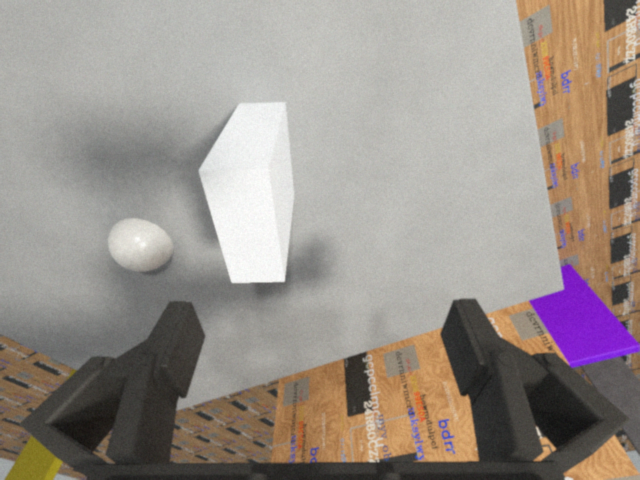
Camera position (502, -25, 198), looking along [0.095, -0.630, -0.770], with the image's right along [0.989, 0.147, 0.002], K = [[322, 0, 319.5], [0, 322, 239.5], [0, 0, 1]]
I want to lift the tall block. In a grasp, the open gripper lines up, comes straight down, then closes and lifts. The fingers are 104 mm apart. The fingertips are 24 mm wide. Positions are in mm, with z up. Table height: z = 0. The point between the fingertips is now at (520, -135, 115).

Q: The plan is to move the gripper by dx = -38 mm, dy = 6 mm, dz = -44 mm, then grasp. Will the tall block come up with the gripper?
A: Yes

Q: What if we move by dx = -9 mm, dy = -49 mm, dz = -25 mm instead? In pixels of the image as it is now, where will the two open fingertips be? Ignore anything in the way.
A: (202, 333) and (383, 332)

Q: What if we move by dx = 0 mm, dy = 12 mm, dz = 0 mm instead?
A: (196, 301) and (457, 298)

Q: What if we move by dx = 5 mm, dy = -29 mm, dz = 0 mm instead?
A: (215, 356) and (432, 354)

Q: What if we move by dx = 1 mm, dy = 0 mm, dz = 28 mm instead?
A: (180, 384) and (473, 382)

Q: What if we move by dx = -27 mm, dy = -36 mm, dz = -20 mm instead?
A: (164, 325) and (359, 323)

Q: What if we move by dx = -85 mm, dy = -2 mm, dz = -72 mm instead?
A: (83, 205) and (265, 203)

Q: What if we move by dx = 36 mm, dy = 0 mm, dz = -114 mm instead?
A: (298, 190) and (446, 188)

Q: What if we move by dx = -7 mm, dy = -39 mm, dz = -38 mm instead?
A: (210, 305) and (388, 303)
